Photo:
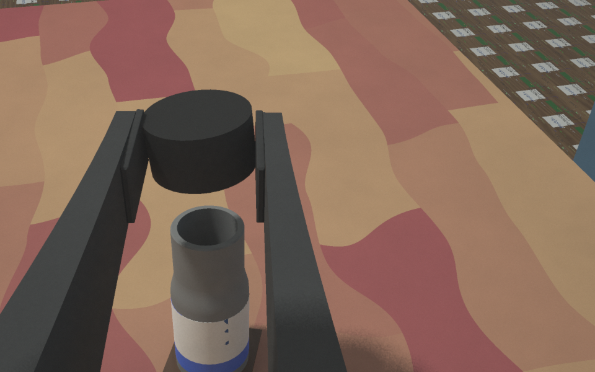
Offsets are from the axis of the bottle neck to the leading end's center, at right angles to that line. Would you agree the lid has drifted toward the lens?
Yes

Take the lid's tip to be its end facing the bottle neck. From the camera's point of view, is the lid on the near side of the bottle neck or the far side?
The near side.

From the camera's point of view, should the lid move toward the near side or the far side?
Toward the far side.

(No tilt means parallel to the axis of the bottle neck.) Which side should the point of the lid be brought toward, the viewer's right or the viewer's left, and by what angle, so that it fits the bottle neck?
The viewer's left, 5°

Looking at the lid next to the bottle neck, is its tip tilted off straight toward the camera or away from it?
Its tip is tilted off toward the camera.

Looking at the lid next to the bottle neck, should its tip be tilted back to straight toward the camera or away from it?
Its tip should be tilted back away from the camera.
